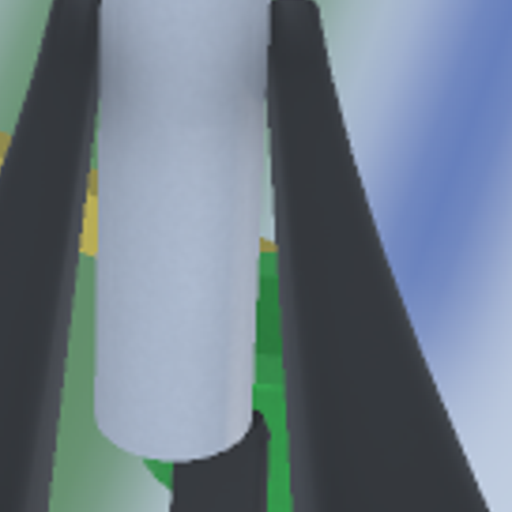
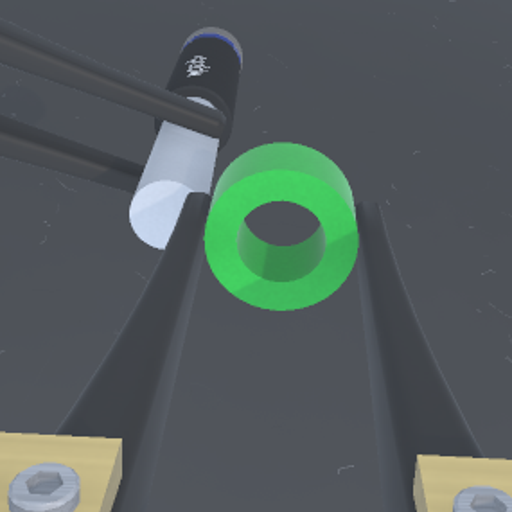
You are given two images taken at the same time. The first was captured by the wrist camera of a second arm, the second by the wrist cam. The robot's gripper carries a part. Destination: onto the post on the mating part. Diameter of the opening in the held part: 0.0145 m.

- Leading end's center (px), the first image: (273, 314)
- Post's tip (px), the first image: (173, 412)
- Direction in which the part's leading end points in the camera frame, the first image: [0.04, -0.96, -0.27]
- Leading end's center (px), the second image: (283, 209)
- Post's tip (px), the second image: (167, 215)
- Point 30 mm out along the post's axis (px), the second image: (143, 297)
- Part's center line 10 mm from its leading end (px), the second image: (281, 232)
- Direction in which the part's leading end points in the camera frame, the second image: [0.01, -0.32, 0.95]
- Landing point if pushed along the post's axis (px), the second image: (283, 205)
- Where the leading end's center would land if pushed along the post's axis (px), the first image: (273, 297)
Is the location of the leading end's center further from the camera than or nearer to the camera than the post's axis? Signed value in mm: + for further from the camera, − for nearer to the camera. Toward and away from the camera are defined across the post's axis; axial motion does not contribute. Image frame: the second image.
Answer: -5
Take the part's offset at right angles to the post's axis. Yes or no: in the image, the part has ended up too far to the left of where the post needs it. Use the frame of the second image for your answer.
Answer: No
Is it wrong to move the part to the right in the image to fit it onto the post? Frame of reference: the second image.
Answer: Yes
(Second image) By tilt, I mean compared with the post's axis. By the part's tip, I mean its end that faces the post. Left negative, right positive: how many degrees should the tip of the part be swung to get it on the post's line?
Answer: -1.8°
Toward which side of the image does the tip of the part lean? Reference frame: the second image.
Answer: Right
